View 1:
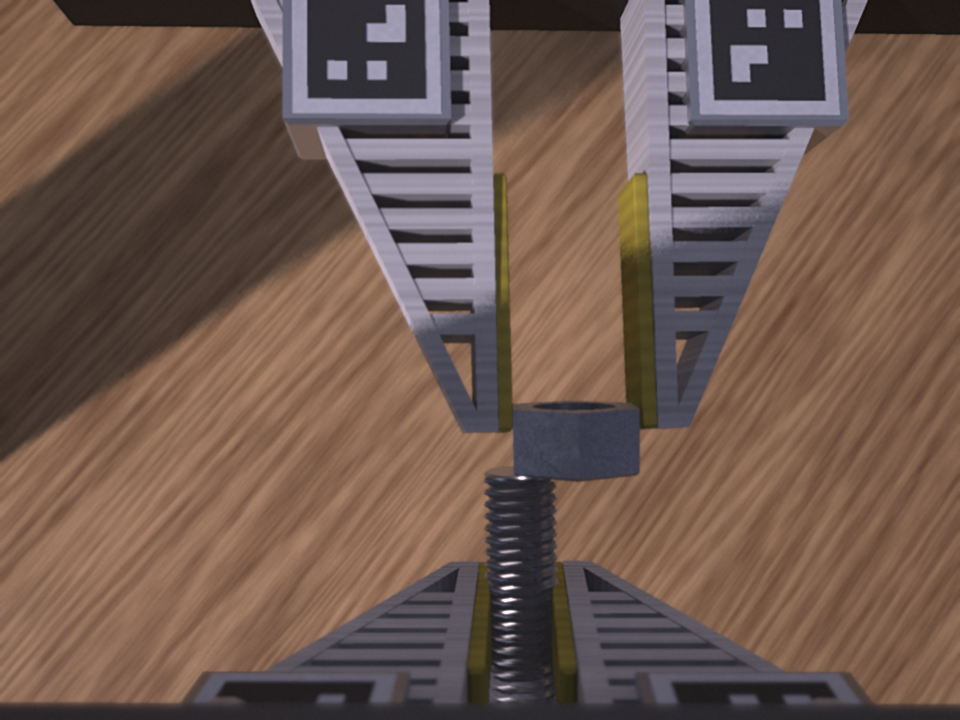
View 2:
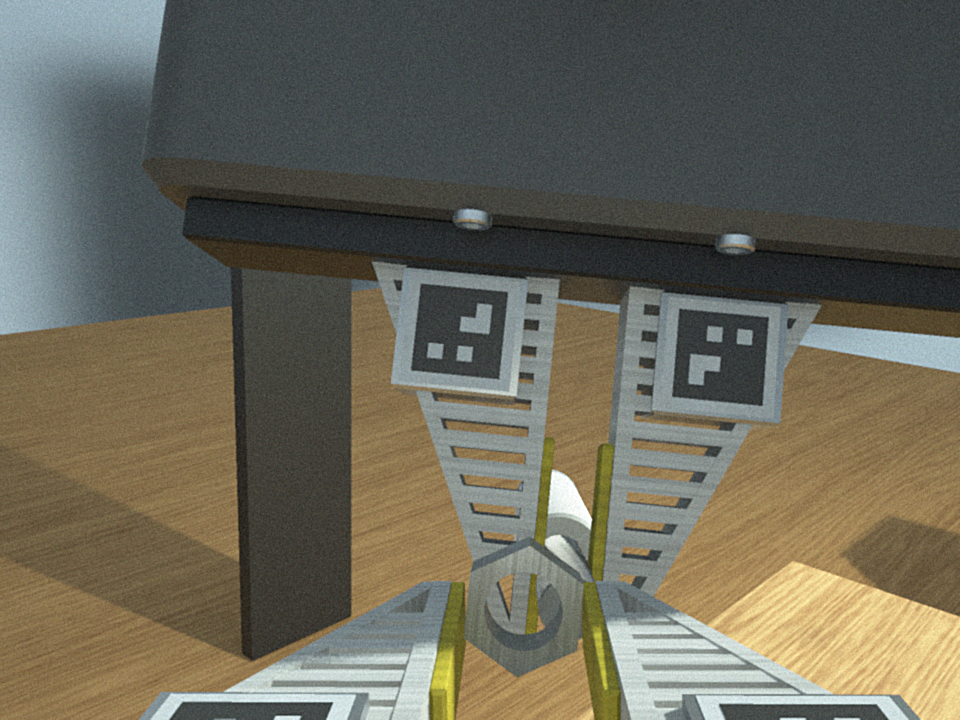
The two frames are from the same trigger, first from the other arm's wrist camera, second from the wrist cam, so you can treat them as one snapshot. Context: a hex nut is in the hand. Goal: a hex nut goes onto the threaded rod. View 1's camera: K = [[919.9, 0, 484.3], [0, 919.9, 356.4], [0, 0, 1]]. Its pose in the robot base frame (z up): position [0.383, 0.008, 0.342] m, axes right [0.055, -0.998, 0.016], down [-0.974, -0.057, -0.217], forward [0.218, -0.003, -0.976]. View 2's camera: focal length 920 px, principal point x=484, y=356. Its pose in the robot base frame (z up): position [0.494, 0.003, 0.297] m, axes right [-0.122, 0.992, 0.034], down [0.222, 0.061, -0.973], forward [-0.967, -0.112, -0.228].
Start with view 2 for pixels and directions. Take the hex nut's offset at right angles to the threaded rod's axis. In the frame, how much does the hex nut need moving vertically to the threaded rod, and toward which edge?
1.4 mm, toward the bottom edge
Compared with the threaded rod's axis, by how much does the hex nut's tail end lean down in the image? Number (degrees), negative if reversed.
0
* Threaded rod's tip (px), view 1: x=519, y=471
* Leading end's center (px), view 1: x=574, y=470
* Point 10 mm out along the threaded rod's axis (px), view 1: x=518, y=377
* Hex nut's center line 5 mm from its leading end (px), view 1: x=574, y=423
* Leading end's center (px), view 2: x=523, y=597
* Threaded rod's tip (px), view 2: x=570, y=609
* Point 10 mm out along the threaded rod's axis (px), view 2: x=575, y=632
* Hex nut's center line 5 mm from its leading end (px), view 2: x=523, y=607
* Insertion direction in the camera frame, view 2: [0.04, 0.03, 1.00]
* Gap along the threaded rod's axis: 0.2 mm
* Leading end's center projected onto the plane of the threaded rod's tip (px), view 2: x=523, y=597
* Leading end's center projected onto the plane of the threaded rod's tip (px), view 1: x=574, y=471
